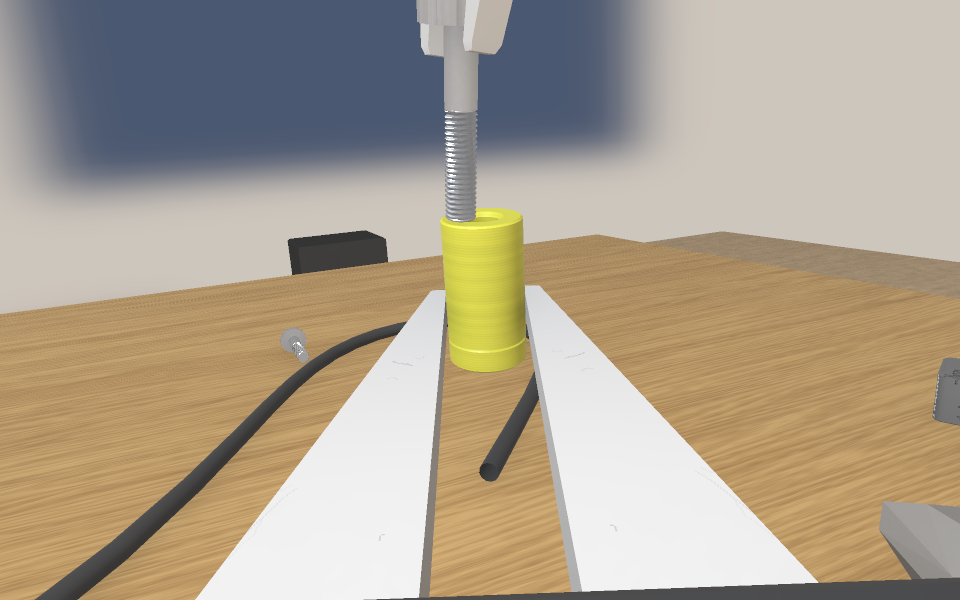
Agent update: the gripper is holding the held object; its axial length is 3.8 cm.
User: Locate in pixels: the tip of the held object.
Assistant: (460, 217)

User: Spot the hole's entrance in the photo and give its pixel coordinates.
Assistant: (481, 216)

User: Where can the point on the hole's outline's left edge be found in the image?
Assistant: (463, 217)

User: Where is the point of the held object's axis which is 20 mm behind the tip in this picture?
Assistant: (460, 109)

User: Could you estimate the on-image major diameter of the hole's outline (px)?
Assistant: 36

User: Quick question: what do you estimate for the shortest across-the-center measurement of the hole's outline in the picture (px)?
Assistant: 8

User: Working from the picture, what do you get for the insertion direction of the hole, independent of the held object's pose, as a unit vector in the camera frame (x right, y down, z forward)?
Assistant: [0.06, 0.93, 0.36]

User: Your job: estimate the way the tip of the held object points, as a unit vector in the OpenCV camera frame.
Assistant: [-0.01, 0.88, 0.48]

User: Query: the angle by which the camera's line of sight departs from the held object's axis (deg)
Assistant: 69

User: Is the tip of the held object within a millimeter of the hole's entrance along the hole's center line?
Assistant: yes

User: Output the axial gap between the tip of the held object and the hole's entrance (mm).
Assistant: 0.6

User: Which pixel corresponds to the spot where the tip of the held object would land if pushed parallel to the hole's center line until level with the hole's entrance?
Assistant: (460, 219)

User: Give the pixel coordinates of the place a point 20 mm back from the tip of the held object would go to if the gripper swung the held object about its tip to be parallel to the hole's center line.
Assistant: (453, 107)

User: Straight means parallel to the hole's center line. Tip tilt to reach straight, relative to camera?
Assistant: 8° toward the camera.

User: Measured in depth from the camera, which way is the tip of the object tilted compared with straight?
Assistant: Away from the camera

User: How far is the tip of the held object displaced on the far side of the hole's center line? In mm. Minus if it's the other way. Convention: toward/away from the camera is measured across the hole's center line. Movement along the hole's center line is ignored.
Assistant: -1.7
